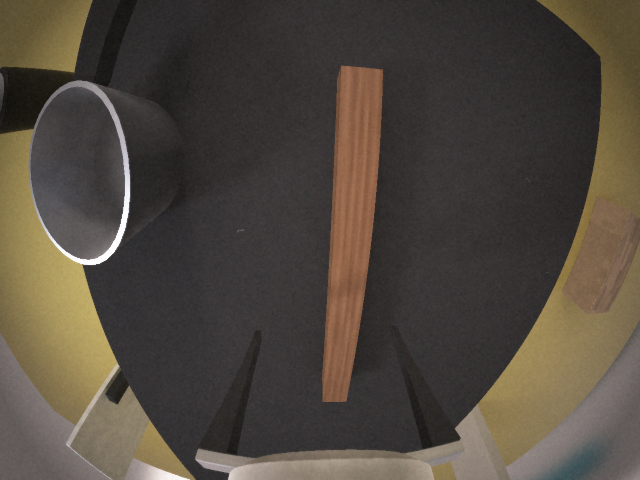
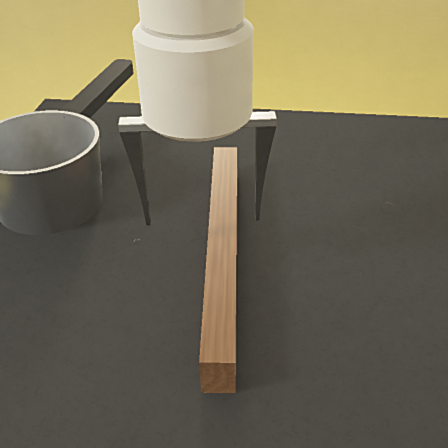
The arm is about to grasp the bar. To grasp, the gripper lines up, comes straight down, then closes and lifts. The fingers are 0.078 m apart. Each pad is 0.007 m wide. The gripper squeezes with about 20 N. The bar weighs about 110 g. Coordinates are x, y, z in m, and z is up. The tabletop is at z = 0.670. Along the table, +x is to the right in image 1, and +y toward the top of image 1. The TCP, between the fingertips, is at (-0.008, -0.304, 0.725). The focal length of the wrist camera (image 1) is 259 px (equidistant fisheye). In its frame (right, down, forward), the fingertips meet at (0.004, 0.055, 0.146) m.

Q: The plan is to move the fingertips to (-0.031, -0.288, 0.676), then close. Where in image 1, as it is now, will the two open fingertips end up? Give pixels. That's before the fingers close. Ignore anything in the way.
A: (241, 272) and (347, 269)

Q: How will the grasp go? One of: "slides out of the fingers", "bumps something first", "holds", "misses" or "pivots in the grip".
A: bumps something first
